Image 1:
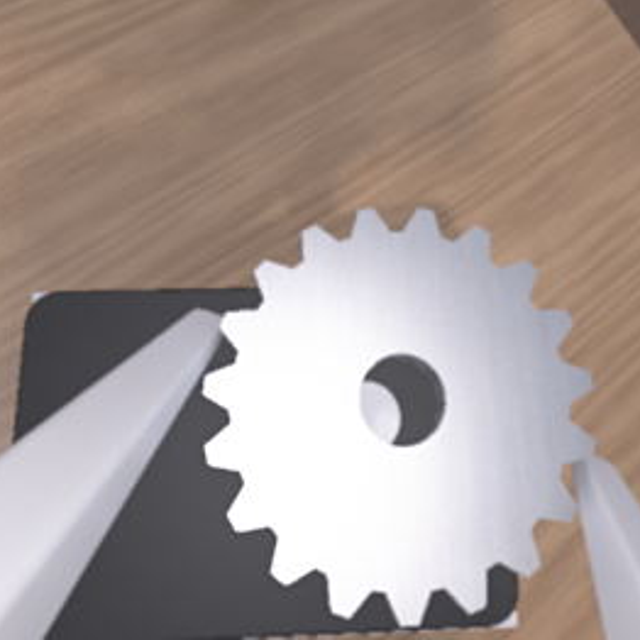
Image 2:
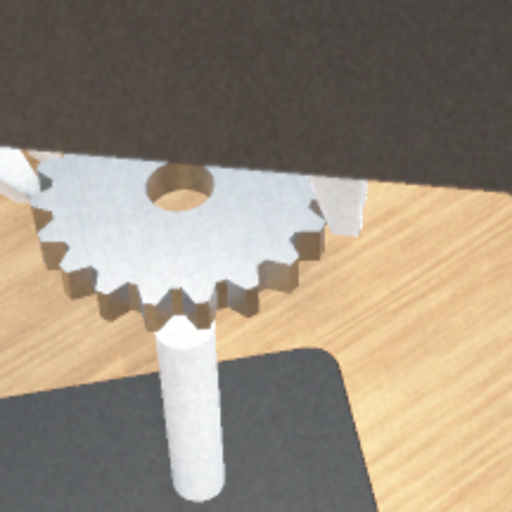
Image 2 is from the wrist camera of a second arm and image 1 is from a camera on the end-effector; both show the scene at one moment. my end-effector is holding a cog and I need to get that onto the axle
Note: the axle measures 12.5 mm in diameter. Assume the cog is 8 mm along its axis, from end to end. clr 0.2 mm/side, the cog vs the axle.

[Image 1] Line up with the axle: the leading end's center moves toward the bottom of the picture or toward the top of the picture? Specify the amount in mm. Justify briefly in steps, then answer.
Leading end at [395, 403], axle at [365, 417]
Gap along the axis ≈ 33.7 mm
Pushed straight on, it lands at [374, 415]
Its miss has a component of 2.7 px toward the top of the picture
Scale that way ≈ 5.82 px/mm
Offset = 2.7 / 5.82 = 0.5 mm
Final answer: down, 0.5 mm

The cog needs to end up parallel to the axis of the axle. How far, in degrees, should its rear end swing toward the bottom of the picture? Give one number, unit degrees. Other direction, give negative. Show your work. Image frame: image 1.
Leading end at [395, 403]
10 mm back along its center line: [403, 398]
If it were straight, that would be at [403, 398]
The difference has a component of 0.0 px toward the top of the picture
At about 7.46 px/mm, that's 0.0 / 7.46 = 0.0 mm
Its rear end leans asin(0.0 / 10) = 0° that way
Final answer: 0
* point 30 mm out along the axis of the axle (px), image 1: [382, 407]
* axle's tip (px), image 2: [184, 324]
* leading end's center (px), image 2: [182, 215]
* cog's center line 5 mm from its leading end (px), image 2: [180, 197]
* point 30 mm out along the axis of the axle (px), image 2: [175, 231]
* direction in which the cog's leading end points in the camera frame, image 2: [0.18, 0.53, 0.83]
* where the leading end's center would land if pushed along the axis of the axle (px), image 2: [191, 321]
